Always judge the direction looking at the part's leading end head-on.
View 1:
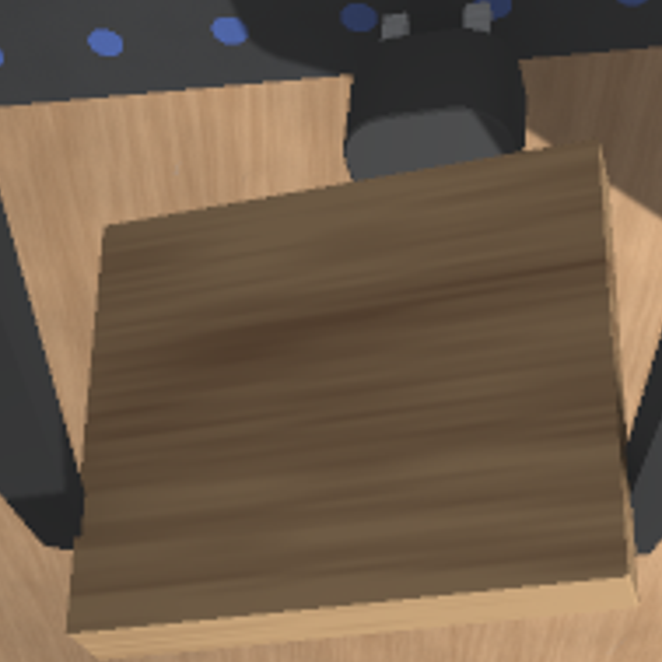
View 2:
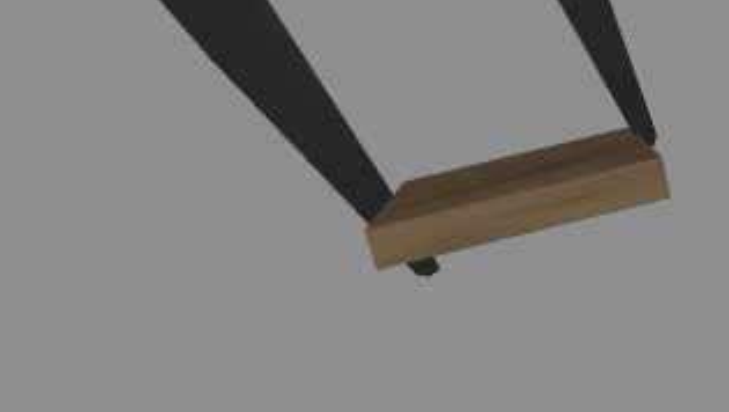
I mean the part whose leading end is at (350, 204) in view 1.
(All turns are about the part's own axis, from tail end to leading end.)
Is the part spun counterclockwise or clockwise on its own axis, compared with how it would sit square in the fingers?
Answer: clockwise
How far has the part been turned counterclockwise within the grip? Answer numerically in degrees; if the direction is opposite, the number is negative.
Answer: -17
